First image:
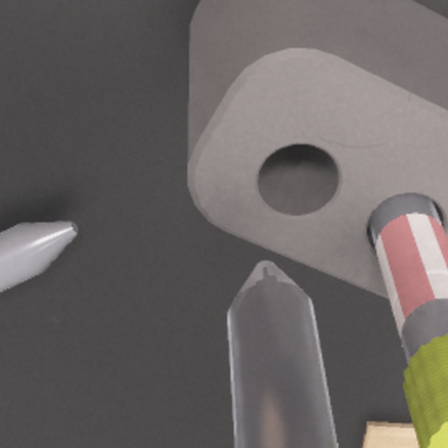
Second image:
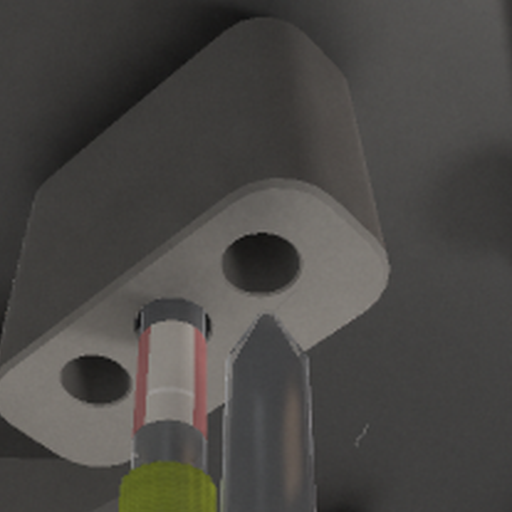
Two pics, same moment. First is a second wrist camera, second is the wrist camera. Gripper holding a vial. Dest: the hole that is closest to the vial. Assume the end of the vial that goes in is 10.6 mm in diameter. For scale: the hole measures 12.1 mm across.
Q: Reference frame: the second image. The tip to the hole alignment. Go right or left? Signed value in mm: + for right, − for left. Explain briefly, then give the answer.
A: Tip at [267, 316], hole at [260, 265]
Gap along the axis ≈ 18.6 mm
Pushed straight in, it lands at [261, 233]
Its miss has a component of 2.9 px right
Scale that way ≈ 6.59 px/mm
Offset = 2.9 / 6.59 = 0.4 mm
Final answer: -0.4

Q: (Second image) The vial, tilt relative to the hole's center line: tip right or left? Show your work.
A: Tip at [267, 316]
30 mm back along its center line: [268, 492]
If it were straight, that would be at [279, 492]
The difference has a component of 11.4 px left
At about 8.85 px/mm, that's 11.4 / 8.85 = 1.3 mm
Its rear end leans asin(1.3 / 30) = 2° that way, so its tip points right
Final answer: right

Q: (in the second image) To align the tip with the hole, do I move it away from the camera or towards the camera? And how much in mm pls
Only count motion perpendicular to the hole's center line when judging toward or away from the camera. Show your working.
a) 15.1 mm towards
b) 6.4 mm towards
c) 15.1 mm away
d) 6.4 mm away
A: The second image: tip at [267, 316], hole at [260, 265]
The first image: tip at [265, 268], hole at [298, 181]
Let g be the gap along the axis, d the offset away from the second image's camera, and s the offset to the right in the second image
s ≈ 0.4 mm
In the second image it looks 6.9 mm out along the axis: 0.63 g + 0.77 d = 6.9
In the first image it looks -6.3 mm across the axis (right is positive): 0.97 d - 0.23 s = -6.3
Solving: g = 18.8 mm, d = -6.4 mm
Final answer: d

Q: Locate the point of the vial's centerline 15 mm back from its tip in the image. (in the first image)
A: [274, 346]

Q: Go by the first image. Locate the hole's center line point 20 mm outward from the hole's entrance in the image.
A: [312, 259]

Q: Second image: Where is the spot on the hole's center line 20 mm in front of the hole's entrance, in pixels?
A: [266, 357]

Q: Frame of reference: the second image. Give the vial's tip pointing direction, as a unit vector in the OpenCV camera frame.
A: [-0.04, -0.55, 0.83]

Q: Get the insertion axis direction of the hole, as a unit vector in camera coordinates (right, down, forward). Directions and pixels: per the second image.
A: [-0.08, -0.55, 0.83]

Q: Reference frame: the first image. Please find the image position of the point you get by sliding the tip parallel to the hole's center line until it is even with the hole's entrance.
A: [257, 195]
